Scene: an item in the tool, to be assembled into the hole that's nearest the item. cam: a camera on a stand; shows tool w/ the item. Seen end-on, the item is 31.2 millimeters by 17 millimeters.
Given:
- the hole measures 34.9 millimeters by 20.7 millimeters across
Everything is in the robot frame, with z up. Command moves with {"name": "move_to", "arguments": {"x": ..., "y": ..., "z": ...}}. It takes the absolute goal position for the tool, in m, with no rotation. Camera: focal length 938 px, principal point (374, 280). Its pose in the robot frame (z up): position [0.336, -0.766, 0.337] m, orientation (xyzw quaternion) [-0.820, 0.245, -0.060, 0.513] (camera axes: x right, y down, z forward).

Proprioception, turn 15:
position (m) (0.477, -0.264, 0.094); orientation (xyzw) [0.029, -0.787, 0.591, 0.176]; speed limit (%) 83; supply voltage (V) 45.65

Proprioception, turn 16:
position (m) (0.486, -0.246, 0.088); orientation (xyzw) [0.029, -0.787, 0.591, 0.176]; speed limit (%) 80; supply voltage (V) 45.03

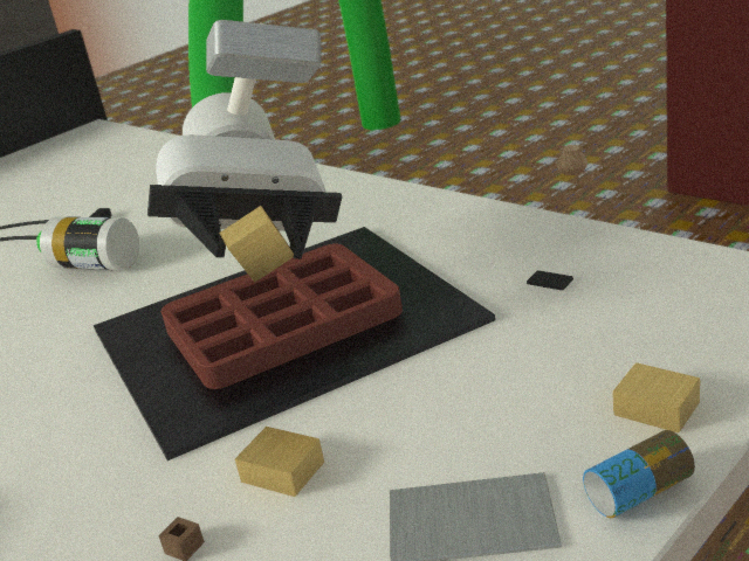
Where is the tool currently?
(0.486, -0.246, 0.088)
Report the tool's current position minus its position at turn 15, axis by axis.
(0.009, 0.018, -0.006)
